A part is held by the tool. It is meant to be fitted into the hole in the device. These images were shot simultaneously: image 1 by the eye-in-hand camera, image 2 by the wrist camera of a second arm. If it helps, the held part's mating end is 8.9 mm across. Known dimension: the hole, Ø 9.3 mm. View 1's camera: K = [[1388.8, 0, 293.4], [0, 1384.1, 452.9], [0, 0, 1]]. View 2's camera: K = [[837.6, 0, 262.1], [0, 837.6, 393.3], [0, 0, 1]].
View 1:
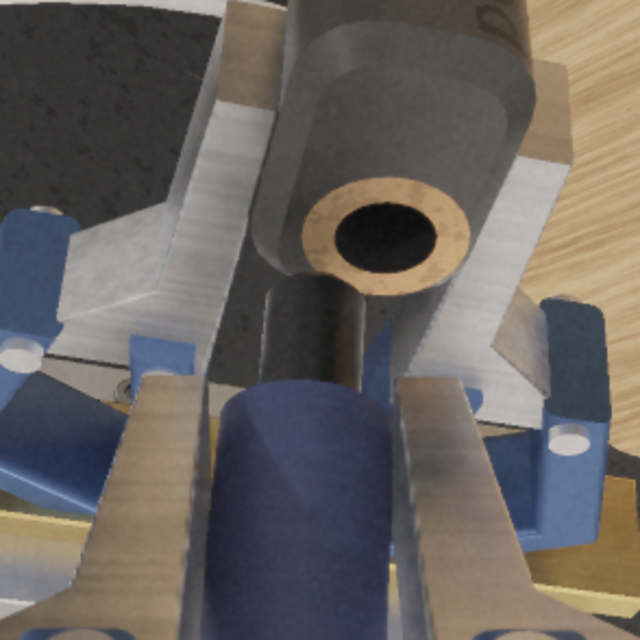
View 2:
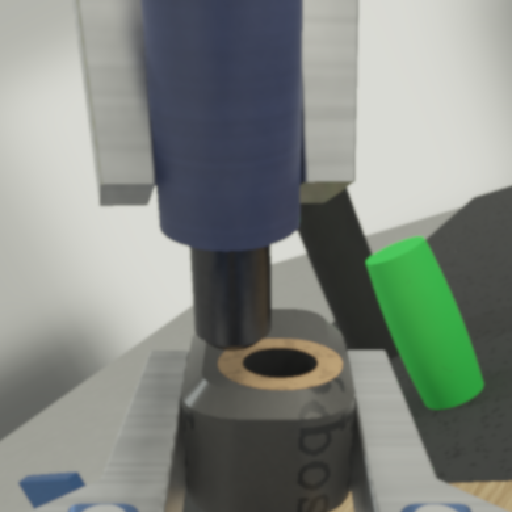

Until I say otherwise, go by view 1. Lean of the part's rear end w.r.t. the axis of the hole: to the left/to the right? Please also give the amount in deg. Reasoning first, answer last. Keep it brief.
Tip at (316, 291)
30 mm back along its center line: (294, 599)
If it were straight, that would be at (306, 580)
The difference has a component of 13.6 px to the left
At about 12.74 px/mm, that's 13.6 / 12.74 = 1.1 mm
Its rear end leans asin(1.1 / 30) = 2° that way, so its tip points to the right
=> left, 2°
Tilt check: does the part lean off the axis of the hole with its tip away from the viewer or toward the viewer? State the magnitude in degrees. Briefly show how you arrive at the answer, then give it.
Tip at (316, 291)
30 mm back along its center line: (294, 599)
If it were straight, that would be at (306, 580)
The difference has a component of 21.7 px away from the viewer
At about 6.31 px/mm, that's 21.7 / 6.31 = 3.4 mm
Its rear end leans asin(3.4 / 30) = 7° that way, so its tip points toward the viewer
=> toward, 7°
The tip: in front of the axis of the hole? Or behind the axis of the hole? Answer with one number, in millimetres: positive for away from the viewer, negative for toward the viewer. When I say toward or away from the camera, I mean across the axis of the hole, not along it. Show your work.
View 1: tip at (316, 291), hole at (385, 238)
View 2: tip at (233, 337), hole at (280, 362)
Let g be the gap along the axis, d the offset away from view 1's camera, and s the offset to the right in view 1
s ≈ -6.1 mm
In view 1 it looks 4.6 mm out along the axis: 0.72 g + 0.69 d + 0.02 s = 4.6
In view 2 it looks 2.9 mm out along the axis: 0.91 g - 0.4 d + 0.1 s = 2.9
Solving: g = 4.7 mm, d = 1.9 mm
=> 1.9
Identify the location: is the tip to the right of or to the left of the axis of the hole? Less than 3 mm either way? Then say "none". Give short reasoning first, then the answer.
Tip at (316, 291), hole at (385, 238)
Gap along the axis ≈ 4.7 mm
Pushed straight in, it lands at (317, 253)
Its miss has a component of 67.5 px to the left
Scale that way ≈ 10.99 px/mm
Offset = 67.5 / 10.99 = 6.1 mm
=> left
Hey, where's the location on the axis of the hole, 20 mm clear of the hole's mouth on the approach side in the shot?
(386, 415)
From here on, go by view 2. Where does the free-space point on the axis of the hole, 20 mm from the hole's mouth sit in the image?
(281, 198)
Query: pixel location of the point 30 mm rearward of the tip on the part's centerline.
(224, 64)
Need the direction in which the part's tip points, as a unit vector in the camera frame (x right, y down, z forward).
[0.01, 0.84, 0.55]
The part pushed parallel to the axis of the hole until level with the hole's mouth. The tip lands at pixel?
(233, 374)
